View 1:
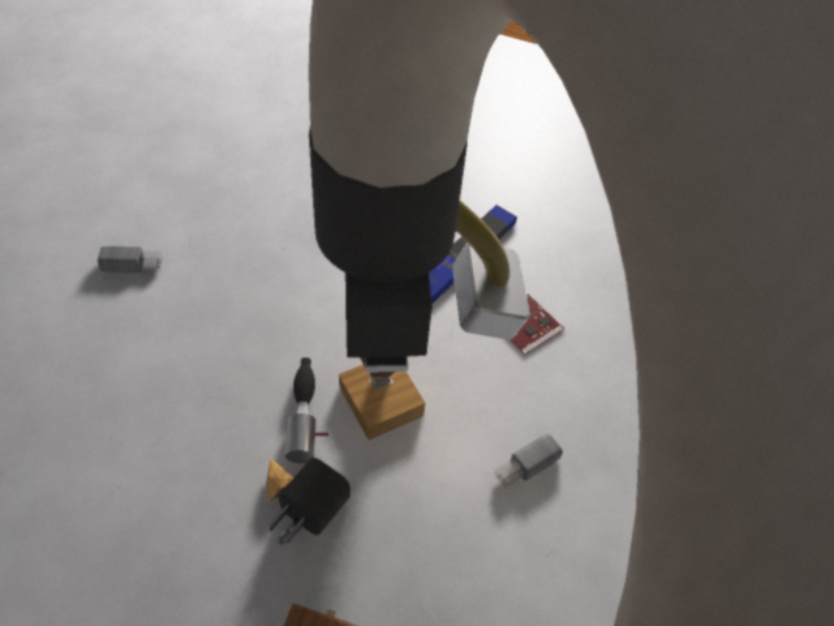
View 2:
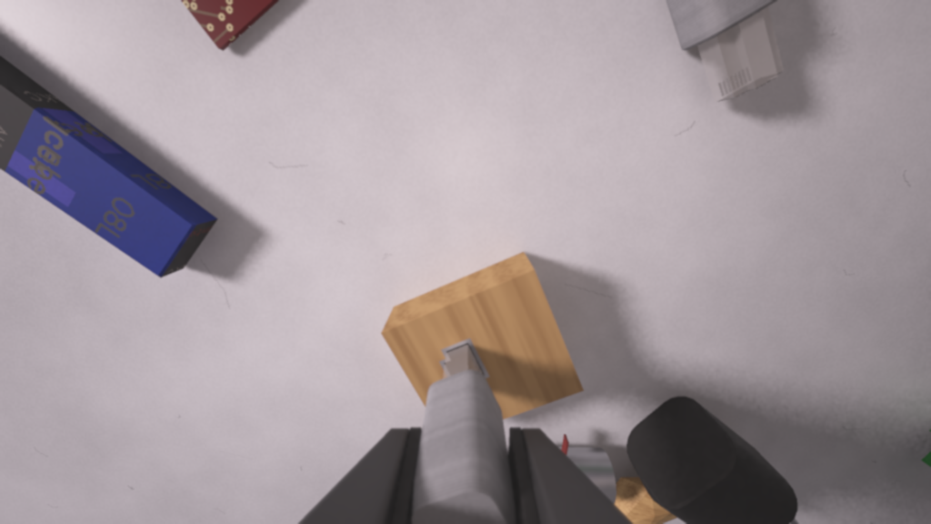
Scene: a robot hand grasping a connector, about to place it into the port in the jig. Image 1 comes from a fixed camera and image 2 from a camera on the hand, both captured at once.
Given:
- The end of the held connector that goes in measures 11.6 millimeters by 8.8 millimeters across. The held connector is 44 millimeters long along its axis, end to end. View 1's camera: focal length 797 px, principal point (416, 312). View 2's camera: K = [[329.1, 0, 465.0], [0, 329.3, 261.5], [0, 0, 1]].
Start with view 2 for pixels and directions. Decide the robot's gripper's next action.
It's lined up and straight, so push it straight in.
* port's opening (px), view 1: (381, 381)
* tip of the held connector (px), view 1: (380, 380)
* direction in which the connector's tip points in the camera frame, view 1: [-0.05, 0.61, 0.79]
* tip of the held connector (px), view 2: (465, 364)
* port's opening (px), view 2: (465, 363)
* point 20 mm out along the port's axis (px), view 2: (465, 416)
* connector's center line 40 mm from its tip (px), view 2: (465, 506)
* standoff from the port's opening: 0.2 mm
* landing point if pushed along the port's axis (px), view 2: (465, 363)
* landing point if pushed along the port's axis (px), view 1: (380, 380)
